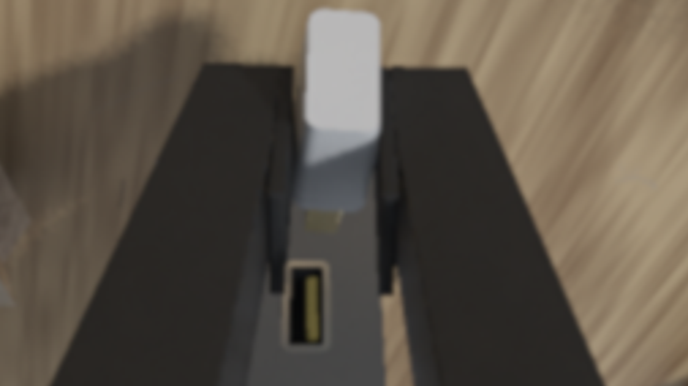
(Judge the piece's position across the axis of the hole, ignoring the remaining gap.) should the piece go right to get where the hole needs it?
no
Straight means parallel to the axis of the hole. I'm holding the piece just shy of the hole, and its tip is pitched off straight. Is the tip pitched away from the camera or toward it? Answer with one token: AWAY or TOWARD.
AWAY
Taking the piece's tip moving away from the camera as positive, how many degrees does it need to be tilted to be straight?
-5°
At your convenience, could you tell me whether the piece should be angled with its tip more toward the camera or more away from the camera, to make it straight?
Toward
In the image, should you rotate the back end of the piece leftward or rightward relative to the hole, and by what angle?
Leftward, 5°
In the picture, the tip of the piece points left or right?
left
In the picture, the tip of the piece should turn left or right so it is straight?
right
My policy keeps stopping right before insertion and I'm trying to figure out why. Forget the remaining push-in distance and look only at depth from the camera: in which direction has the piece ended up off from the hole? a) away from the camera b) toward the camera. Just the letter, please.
a
